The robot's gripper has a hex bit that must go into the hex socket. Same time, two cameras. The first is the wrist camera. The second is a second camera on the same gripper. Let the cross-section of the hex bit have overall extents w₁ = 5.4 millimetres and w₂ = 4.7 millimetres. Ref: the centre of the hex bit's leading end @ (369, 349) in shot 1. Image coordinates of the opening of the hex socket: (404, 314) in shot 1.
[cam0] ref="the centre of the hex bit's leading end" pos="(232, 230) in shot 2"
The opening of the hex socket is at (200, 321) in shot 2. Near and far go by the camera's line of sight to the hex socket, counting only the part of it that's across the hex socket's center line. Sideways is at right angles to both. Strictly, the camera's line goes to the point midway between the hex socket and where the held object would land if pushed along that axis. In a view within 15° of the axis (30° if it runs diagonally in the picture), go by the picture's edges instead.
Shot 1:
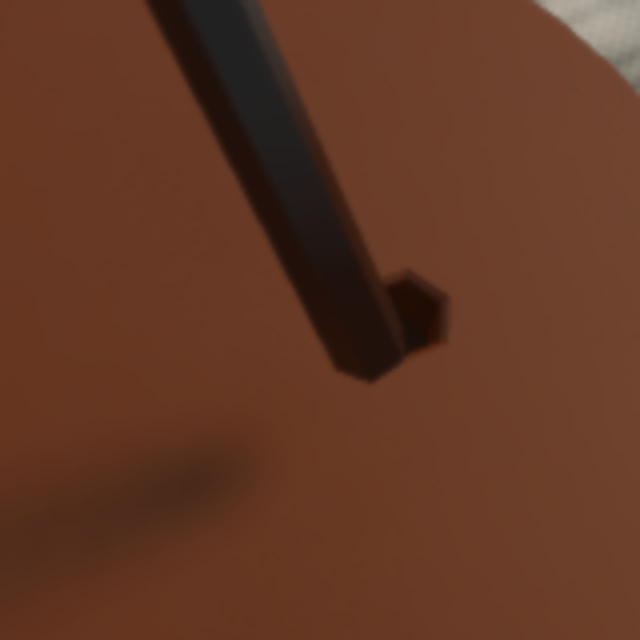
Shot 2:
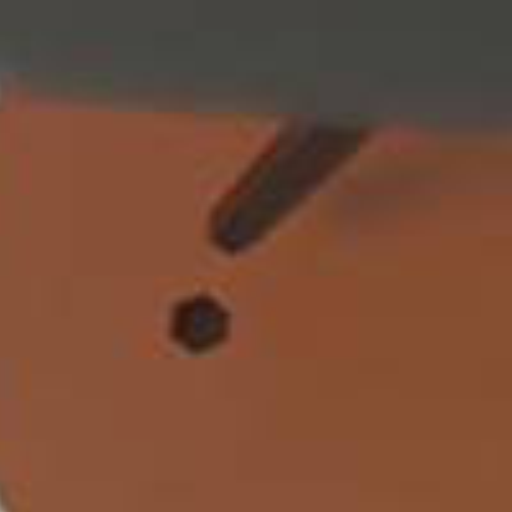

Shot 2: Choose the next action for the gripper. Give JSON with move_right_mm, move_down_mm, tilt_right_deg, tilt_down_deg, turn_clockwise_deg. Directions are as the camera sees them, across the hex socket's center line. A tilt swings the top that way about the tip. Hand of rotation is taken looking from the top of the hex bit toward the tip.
{"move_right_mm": -4.6, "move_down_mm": 6.7, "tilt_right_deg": -20, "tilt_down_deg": -4, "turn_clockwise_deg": 8}
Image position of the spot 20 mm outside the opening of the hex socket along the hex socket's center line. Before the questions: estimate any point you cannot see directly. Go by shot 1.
(457, 195)
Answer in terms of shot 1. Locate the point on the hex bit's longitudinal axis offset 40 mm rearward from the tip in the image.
(220, 38)
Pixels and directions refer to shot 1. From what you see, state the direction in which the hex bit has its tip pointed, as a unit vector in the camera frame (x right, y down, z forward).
[0.32, 0.50, 0.81]
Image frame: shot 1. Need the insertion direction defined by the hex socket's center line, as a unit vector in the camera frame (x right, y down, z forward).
[-0.02, 0.46, 0.89]
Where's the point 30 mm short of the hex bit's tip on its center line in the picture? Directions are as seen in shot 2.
(303, 155)
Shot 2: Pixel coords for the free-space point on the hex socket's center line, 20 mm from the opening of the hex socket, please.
(159, 270)
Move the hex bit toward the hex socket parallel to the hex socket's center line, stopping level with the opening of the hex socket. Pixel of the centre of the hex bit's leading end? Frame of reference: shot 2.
(247, 256)
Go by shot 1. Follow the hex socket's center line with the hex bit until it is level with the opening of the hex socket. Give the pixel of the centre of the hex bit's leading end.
(347, 400)
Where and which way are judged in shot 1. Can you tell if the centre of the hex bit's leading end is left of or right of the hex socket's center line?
left
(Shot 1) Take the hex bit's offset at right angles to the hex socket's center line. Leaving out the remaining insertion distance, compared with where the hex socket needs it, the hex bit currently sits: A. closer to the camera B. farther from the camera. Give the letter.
A
